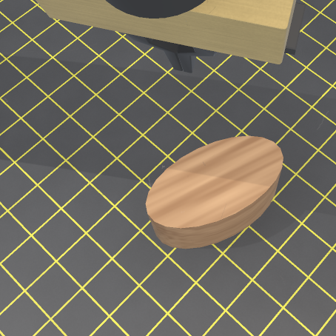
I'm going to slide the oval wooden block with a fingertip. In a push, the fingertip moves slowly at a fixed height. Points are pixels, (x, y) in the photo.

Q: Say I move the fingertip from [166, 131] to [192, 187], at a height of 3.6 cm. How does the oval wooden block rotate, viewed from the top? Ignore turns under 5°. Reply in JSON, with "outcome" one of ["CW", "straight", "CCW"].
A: {"outcome": "CCW"}
